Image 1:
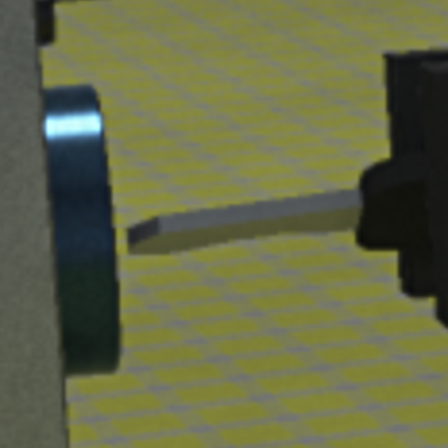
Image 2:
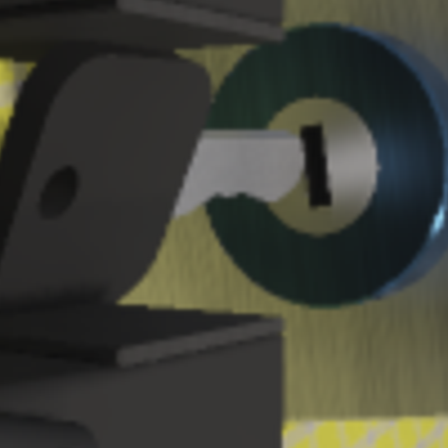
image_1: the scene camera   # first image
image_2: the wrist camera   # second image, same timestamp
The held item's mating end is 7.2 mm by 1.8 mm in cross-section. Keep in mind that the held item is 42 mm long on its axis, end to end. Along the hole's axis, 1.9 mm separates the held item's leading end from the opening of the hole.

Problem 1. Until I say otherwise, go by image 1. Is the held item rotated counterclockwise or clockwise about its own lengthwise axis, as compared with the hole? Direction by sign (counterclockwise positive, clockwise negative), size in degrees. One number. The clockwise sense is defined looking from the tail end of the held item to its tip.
-31.5
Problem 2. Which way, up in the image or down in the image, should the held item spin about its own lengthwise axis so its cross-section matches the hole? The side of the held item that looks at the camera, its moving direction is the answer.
Down
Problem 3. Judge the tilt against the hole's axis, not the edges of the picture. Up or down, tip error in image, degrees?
Down 3.1°
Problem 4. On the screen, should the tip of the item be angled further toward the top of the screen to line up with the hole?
Yes
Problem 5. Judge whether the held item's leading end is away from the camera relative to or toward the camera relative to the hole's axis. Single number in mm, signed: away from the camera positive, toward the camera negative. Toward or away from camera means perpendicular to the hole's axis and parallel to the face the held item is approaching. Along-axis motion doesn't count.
0.4
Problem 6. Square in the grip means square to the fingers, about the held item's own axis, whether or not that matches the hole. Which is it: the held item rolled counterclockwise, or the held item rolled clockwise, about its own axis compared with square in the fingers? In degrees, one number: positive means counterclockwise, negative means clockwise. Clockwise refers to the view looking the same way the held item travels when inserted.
-23.9
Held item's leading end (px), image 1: (127, 241)
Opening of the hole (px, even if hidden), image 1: (106, 228)
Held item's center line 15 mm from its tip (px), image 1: (282, 219)
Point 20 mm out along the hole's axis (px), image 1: (315, 210)
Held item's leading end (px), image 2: (293, 169)
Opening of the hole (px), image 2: (315, 165)
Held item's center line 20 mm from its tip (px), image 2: (184, 175)
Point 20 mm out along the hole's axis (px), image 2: (201, 168)
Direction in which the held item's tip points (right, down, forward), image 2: [0.59, -0.04, 0.81]
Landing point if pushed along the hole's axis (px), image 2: (302, 168)
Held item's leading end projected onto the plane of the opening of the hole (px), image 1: (107, 242)
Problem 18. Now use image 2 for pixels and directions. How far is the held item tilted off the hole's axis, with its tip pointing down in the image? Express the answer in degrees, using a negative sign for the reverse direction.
-0.9
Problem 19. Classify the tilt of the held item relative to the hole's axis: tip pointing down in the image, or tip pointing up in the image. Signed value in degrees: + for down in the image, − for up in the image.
-0.9
